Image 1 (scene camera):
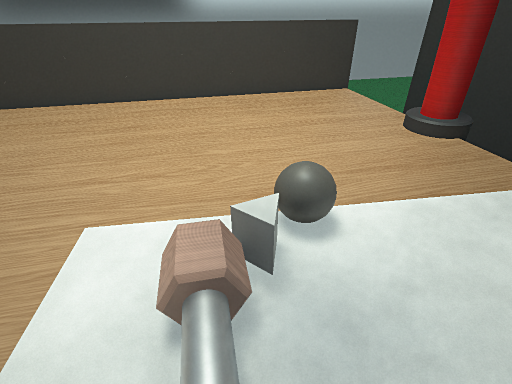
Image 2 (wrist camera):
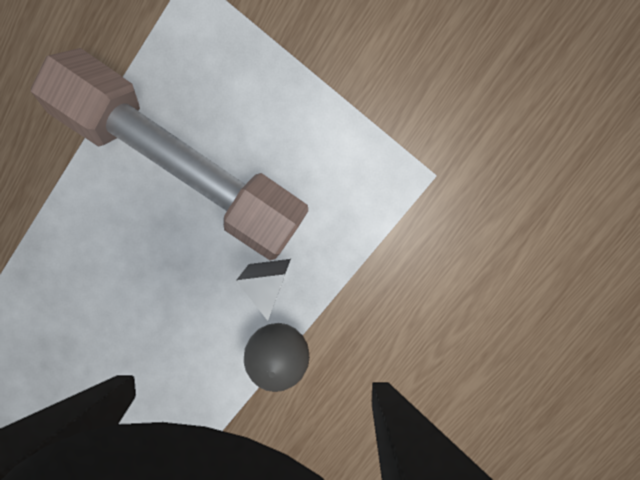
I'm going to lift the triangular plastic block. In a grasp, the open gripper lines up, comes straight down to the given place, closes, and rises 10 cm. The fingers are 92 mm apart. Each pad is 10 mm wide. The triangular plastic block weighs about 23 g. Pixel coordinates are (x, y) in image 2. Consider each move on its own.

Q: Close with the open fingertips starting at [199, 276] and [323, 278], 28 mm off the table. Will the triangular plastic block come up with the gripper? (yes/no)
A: yes

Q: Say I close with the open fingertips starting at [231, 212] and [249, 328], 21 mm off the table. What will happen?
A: A finger hits the dumbbell on the way in.

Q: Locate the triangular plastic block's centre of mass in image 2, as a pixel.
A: [267, 282]

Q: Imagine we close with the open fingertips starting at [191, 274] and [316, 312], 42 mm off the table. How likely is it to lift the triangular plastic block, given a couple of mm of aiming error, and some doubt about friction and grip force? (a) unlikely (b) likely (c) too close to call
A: c
